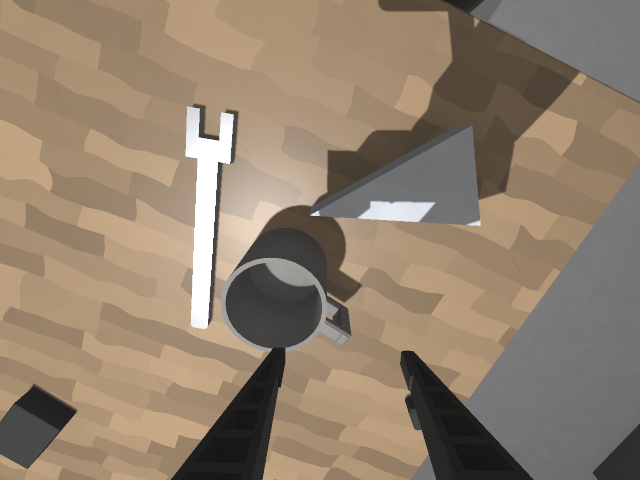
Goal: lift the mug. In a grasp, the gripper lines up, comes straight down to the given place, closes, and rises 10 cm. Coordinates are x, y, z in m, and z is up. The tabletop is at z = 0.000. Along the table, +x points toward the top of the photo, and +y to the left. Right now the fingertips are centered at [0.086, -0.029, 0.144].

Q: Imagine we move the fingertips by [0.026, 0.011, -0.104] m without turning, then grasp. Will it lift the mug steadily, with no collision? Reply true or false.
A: false

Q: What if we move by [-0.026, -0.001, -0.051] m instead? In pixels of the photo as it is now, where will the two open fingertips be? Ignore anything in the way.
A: [298, 338] and [382, 340]

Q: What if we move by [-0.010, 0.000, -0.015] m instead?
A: [289, 352] and [393, 355]

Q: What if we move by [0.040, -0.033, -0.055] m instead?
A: [347, 243] and [440, 245]

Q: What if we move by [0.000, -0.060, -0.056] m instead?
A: [386, 300] and [473, 302]
